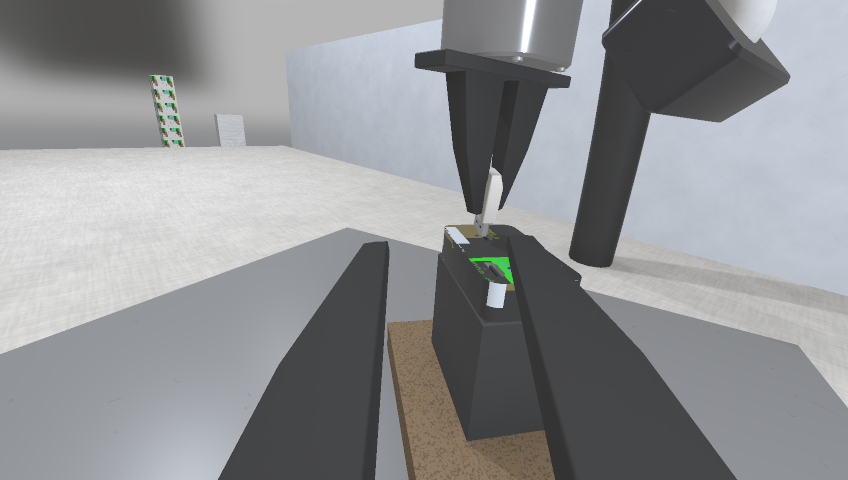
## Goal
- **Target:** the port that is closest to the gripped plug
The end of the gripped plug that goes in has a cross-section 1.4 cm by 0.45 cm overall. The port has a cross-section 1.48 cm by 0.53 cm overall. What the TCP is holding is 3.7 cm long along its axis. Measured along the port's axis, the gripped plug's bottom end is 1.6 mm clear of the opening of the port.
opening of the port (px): (485, 235)
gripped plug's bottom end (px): (480, 230)
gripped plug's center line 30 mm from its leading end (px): (490, 182)
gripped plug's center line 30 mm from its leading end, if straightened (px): (487, 179)

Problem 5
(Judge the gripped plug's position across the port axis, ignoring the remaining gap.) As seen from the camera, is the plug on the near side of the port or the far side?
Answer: far

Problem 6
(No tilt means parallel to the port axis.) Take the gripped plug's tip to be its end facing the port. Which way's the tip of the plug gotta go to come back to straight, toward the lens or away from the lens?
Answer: Toward

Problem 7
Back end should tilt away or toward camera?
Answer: away

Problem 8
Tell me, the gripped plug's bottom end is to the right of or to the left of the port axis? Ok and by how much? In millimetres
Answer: left, 3 mm
